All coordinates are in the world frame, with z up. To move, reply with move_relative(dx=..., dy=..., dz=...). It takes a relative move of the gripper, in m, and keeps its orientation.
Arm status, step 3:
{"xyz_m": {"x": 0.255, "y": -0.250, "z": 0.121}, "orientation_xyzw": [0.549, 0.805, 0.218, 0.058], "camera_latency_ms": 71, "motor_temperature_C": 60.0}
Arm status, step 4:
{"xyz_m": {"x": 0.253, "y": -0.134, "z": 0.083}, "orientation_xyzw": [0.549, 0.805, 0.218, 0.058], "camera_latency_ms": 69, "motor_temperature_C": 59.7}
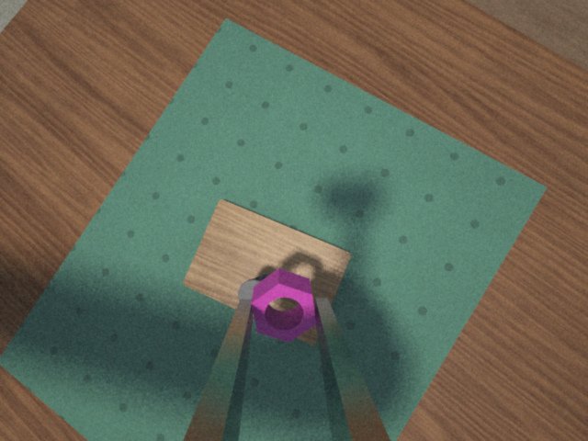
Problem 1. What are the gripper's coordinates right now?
{"x": 0.253, "y": -0.134, "z": 0.083}

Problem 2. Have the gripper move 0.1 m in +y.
move_relative(dx=0.000, dy=0.100, dz=0.000)

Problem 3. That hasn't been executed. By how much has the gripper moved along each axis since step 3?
{"x": -0.002, "y": 0.116, "z": -0.038}
